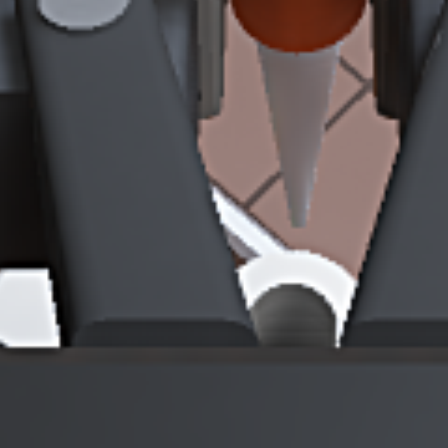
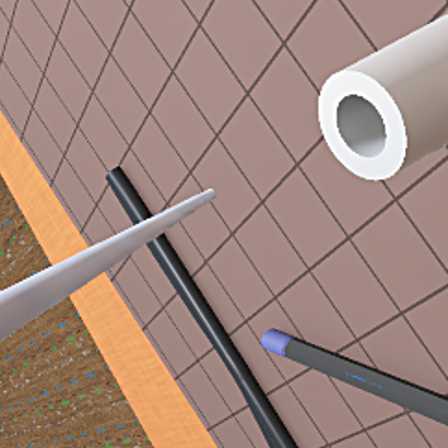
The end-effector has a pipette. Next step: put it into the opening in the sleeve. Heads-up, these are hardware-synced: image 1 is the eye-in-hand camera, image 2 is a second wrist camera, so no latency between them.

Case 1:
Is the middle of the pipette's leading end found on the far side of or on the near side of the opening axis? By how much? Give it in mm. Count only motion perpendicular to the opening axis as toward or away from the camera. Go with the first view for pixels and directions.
Far side, 2.7 mm

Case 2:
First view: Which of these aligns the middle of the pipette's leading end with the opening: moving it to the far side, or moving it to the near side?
Near side

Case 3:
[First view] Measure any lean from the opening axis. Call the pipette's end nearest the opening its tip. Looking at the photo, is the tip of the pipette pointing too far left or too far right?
It's pointing too far right.

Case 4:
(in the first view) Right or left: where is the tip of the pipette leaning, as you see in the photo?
right

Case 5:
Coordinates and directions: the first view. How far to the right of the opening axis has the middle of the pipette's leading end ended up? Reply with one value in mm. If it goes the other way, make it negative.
-0.4

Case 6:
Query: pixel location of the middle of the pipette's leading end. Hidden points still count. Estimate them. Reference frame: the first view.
(298, 220)

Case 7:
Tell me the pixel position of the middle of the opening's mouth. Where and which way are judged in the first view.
(291, 328)

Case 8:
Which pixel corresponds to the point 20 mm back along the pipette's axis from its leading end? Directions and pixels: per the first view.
(298, 123)

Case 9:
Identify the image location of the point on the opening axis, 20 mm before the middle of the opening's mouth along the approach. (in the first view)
(300, 253)

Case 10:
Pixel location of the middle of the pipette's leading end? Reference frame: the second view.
(212, 193)

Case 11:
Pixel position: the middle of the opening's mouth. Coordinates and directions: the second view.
(360, 126)

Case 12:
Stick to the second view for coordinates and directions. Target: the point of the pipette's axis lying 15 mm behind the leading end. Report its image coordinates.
(111, 251)

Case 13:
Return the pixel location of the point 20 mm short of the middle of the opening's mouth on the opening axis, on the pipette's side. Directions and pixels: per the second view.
(227, 198)

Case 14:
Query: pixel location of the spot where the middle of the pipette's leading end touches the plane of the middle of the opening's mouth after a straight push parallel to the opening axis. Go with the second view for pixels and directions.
(344, 121)

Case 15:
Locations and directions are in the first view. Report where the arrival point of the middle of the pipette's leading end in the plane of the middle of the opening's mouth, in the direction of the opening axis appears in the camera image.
(290, 298)

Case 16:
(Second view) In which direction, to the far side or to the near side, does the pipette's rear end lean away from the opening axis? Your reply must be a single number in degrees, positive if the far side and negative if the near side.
2

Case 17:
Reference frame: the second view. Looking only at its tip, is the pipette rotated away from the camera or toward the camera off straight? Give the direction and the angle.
Toward the camera, 2°

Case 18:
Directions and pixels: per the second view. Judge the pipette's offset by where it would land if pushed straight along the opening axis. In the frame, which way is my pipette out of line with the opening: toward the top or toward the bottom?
top

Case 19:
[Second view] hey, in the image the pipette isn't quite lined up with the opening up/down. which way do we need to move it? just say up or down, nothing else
down
